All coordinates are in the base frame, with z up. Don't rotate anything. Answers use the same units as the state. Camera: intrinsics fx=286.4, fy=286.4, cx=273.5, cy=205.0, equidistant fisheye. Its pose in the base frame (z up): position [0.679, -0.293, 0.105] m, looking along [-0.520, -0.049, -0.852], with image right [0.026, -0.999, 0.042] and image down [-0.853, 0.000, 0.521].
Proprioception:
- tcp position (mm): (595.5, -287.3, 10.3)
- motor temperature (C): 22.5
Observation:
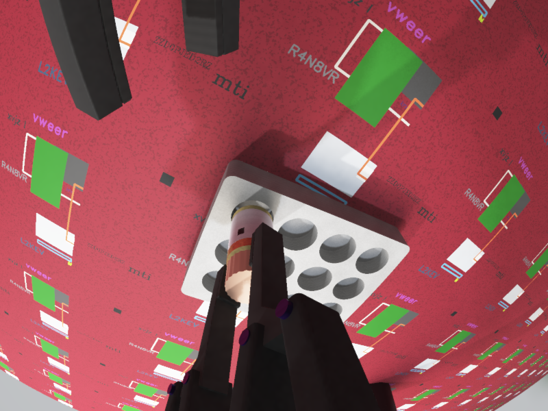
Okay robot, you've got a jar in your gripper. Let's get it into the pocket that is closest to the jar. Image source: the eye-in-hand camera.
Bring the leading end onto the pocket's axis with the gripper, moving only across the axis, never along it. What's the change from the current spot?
(-0.1, 0.1, 0.0)
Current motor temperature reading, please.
22.5 C
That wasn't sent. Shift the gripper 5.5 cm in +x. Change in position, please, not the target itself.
(55.0, 0.0, 0.0)
